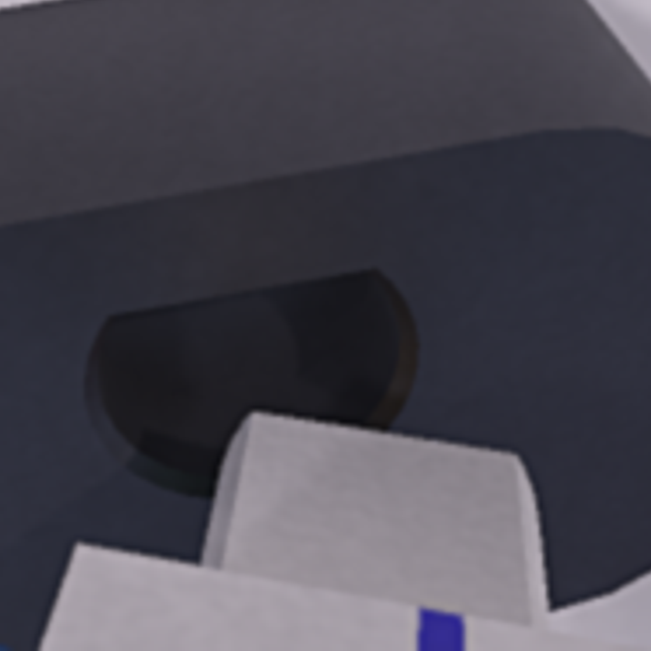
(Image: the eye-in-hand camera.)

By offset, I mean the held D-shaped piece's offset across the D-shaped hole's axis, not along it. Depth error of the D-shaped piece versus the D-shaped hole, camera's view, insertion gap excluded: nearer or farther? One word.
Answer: farther
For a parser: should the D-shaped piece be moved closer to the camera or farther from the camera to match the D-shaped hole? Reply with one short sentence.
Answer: It should be moved closer to the camera.
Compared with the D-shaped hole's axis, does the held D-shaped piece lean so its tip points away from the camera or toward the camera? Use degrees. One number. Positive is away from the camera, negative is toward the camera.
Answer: 19
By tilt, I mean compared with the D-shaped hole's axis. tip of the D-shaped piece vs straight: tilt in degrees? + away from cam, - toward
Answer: +19°
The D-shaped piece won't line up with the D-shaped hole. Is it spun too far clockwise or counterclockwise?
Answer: It's spun 10° too far clockwise.
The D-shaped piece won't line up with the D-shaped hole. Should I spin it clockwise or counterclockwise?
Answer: Spin it 10° counterclockwise.
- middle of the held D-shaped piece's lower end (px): [375, 514]
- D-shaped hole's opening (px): [252, 374]
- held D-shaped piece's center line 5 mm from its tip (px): [371, 576]
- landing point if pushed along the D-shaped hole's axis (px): [340, 413]
